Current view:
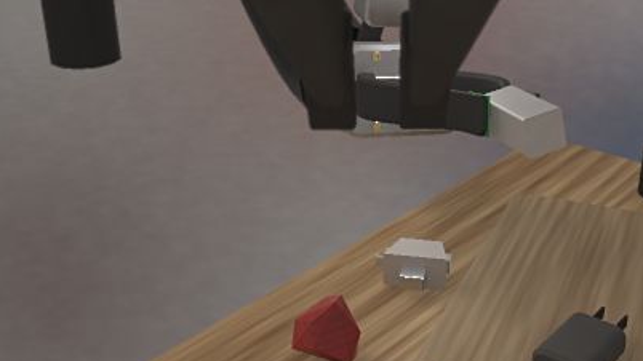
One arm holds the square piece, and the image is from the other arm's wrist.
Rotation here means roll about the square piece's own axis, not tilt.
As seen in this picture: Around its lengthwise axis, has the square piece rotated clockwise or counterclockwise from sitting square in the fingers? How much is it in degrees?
16 degrees counterclockwise

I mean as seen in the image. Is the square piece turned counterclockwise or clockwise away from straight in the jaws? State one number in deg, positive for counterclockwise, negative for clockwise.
+16

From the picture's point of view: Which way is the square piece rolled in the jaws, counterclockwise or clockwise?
Counterclockwise
